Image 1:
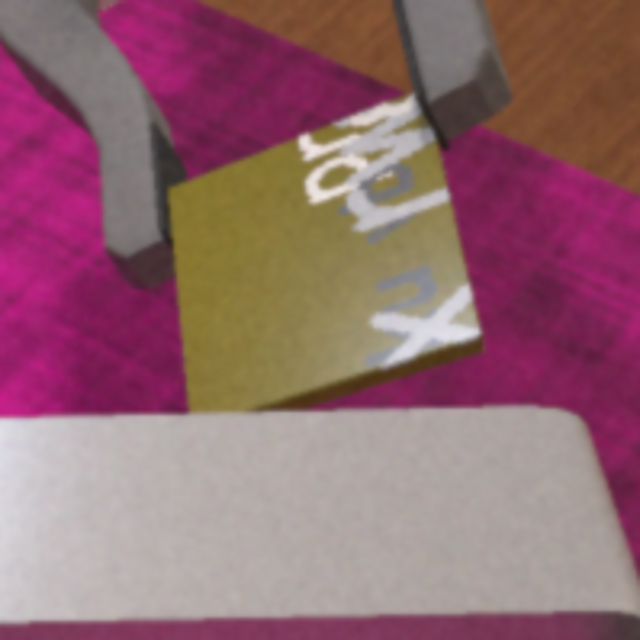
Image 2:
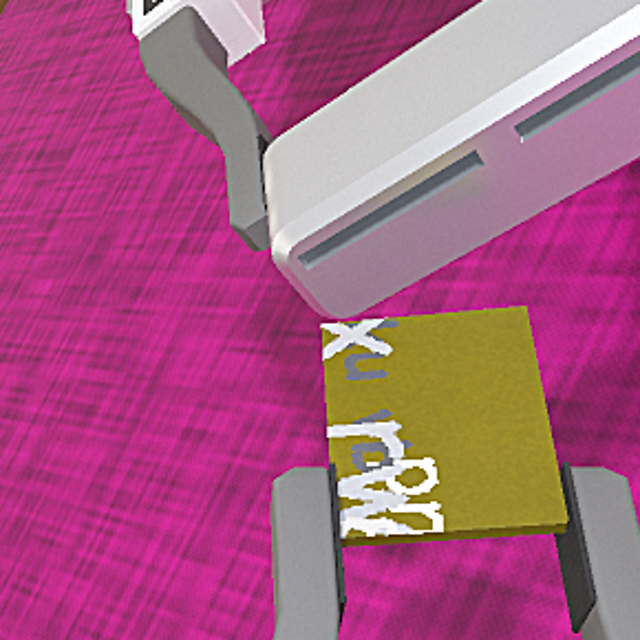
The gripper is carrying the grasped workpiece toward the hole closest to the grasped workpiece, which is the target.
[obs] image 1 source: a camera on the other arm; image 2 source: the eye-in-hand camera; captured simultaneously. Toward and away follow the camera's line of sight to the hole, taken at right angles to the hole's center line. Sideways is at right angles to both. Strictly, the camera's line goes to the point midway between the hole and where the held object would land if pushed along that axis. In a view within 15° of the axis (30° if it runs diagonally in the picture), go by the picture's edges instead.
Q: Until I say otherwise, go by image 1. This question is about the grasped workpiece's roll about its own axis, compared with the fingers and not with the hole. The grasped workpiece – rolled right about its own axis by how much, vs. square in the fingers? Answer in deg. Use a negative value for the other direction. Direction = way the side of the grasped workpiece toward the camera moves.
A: 8
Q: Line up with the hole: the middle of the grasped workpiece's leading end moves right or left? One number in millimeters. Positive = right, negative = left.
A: 1.9
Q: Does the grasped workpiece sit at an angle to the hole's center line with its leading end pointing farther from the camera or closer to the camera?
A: Closer
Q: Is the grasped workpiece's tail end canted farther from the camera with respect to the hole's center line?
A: Yes
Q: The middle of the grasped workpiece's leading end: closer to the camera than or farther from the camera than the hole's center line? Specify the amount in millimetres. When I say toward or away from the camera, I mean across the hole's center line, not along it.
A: 7.4 mm farther
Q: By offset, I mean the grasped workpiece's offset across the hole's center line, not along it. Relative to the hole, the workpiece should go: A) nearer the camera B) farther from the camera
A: A
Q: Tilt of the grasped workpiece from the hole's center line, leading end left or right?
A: Left
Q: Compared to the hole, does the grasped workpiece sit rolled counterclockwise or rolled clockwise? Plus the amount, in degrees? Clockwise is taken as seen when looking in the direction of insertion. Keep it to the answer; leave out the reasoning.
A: 29° clockwise
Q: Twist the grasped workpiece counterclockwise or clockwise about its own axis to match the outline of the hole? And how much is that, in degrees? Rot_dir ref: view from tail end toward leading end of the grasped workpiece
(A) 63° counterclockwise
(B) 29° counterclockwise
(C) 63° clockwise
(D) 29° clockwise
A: B
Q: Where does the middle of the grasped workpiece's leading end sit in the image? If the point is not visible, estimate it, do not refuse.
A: (333, 392)
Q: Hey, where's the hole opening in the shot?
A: (370, 437)
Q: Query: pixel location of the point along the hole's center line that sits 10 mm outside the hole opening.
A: (347, 343)
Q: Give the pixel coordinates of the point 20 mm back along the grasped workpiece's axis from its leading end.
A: (308, 232)
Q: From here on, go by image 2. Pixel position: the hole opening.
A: (387, 212)
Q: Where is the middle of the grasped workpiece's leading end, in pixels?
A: (422, 320)
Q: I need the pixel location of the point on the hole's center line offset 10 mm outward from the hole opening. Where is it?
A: (398, 265)
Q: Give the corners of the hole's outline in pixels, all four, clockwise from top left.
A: (296, 257), (475, 149), (484, 165), (307, 270)
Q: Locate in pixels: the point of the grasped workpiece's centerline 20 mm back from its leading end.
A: (438, 448)
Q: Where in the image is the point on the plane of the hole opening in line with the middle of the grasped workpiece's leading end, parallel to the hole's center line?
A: (409, 257)
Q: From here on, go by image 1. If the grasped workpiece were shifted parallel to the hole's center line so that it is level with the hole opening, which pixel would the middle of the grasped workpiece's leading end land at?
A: (359, 501)
